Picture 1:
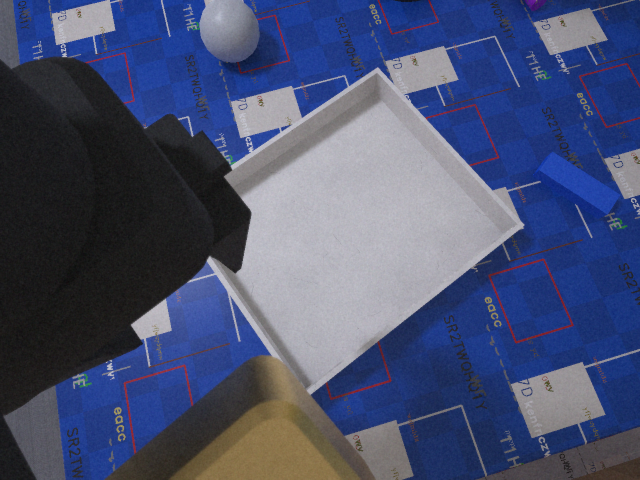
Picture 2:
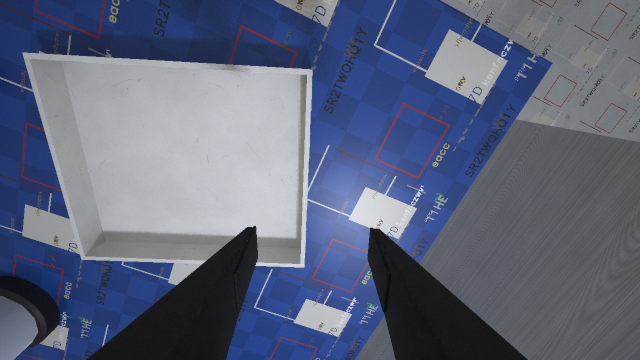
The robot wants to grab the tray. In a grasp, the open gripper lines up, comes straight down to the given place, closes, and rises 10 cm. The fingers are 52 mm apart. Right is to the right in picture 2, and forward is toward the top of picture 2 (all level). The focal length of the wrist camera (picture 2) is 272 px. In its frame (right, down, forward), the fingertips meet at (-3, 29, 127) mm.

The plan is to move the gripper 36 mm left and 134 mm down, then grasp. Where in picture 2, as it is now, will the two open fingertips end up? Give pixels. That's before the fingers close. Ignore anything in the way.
(247, 162) and (303, 163)

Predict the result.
A finger hits the tray on the way in.
